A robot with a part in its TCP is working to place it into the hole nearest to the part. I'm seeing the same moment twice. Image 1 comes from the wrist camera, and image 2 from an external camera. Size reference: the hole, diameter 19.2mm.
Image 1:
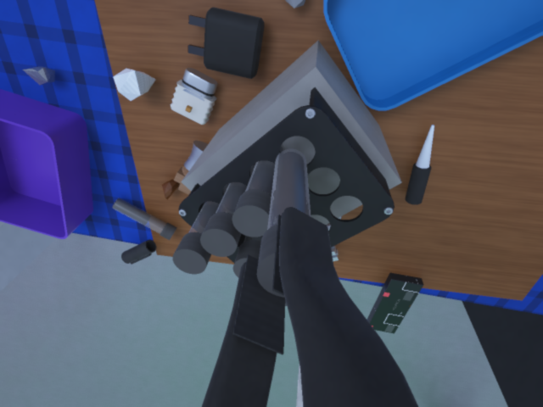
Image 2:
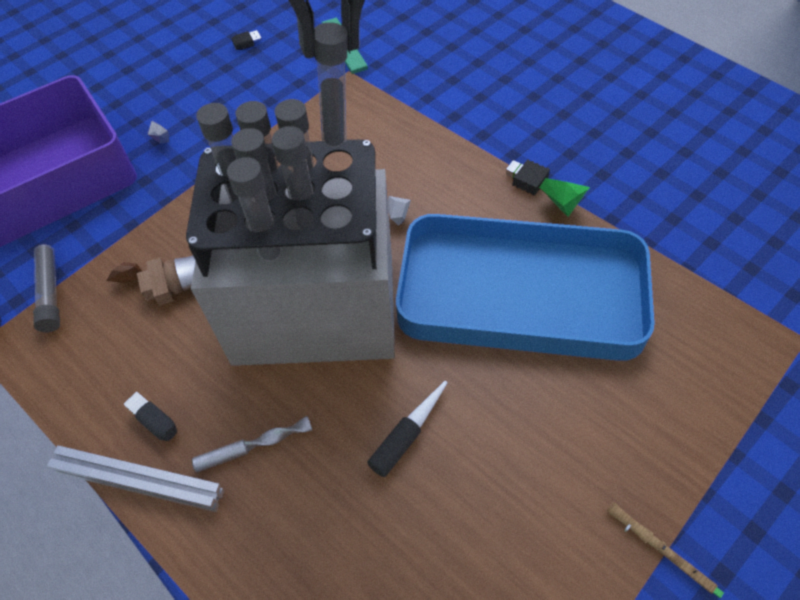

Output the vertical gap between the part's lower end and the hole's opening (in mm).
14.9 mm
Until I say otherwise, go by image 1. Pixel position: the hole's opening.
(297, 152)
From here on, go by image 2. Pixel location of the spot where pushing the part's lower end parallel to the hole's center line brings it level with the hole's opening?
(336, 157)
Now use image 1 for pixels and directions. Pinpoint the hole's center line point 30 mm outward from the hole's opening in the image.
(292, 181)
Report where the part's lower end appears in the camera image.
(290, 162)
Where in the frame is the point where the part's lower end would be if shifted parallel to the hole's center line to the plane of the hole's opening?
(293, 149)
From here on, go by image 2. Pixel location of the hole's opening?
(337, 160)
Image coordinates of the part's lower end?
(334, 140)
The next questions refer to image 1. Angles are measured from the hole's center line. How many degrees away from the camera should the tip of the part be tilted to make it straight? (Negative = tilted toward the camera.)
-3°
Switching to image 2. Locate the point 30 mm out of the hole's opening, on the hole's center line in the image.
(332, 124)
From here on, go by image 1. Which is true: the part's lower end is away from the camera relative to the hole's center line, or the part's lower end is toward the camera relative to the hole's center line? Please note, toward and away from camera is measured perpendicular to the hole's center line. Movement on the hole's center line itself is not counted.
Toward
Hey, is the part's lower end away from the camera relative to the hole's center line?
No
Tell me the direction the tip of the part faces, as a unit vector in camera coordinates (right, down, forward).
[0.06, -0.53, 0.85]
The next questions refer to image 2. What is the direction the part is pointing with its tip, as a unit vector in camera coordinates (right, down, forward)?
[-0.05, 0.53, 0.85]
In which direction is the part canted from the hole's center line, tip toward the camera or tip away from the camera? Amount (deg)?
Away, 1 degree
